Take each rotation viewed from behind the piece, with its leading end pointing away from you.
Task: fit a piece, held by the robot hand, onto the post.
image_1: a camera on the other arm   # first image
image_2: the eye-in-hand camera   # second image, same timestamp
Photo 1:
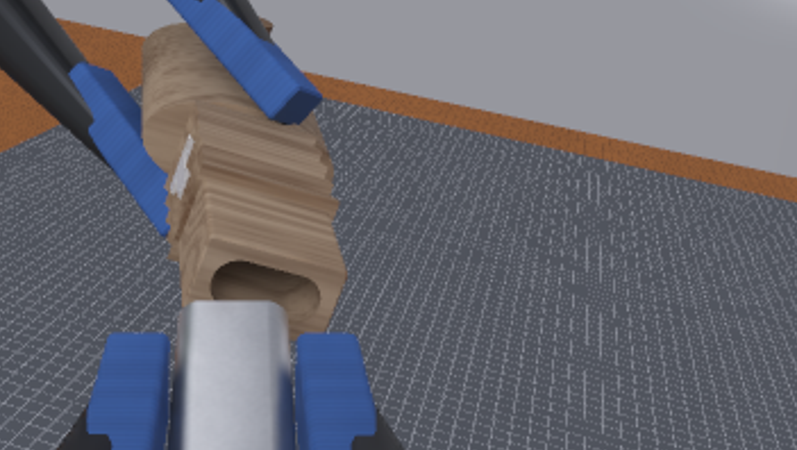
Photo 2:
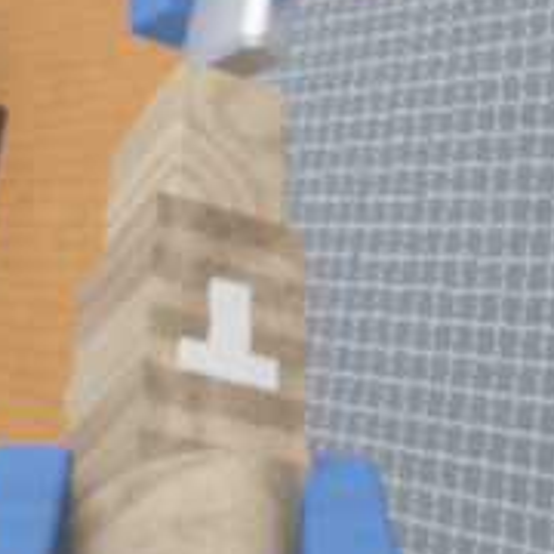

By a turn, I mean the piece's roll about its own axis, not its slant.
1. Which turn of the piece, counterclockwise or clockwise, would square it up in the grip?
Counterclockwise
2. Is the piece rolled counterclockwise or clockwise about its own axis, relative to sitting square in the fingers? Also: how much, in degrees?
Clockwise, 22°
